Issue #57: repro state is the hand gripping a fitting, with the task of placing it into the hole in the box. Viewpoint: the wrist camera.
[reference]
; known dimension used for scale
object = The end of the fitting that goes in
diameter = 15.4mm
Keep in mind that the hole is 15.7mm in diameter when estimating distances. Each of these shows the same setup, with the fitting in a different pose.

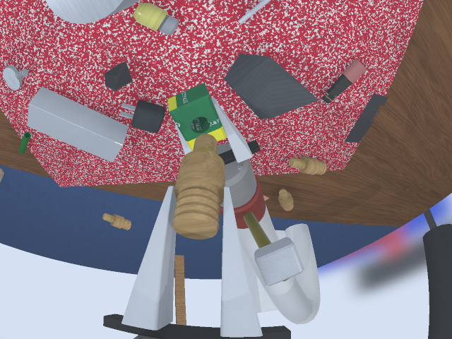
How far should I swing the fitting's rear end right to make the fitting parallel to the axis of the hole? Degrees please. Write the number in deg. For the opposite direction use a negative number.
14.8
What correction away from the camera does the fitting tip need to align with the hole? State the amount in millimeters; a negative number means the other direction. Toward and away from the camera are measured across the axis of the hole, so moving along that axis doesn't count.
6.4
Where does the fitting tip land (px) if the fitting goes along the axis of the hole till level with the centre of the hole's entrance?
(199, 118)

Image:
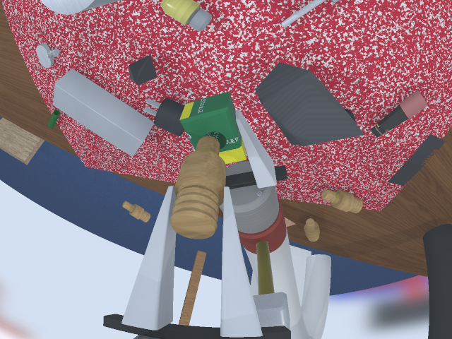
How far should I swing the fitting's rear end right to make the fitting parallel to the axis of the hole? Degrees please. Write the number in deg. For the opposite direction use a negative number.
1.6
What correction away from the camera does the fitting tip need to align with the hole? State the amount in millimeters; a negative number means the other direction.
-2.7
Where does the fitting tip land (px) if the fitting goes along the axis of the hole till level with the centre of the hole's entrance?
(209, 143)

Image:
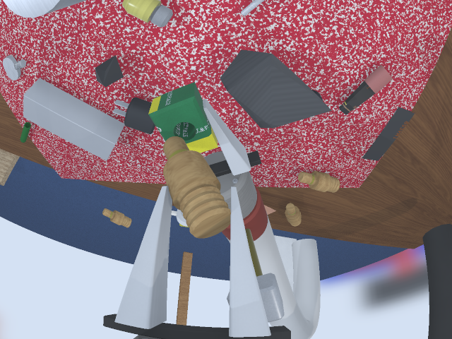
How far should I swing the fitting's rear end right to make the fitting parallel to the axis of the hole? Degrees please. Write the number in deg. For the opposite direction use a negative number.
-19.6
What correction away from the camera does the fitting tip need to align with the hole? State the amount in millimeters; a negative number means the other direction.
-5.4
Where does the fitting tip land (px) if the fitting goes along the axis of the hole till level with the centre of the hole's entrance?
(174, 137)
